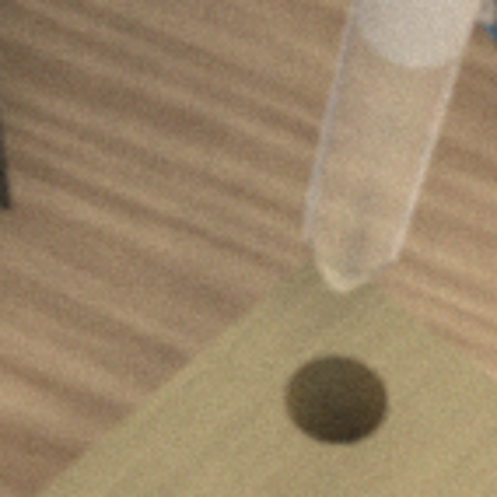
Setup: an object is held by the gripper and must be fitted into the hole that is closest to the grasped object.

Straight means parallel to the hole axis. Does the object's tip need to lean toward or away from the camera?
It needs to lean toward the camera.

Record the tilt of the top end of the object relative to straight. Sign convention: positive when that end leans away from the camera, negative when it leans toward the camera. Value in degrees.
-7.6°

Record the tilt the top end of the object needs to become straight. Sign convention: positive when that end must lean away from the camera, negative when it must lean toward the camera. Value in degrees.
7.6°

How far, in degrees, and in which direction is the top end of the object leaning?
8.0° to the right

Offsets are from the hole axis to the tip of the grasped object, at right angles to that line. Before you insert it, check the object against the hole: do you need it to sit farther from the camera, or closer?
Closer

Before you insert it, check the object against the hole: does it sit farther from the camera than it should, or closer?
Farther

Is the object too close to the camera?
No.
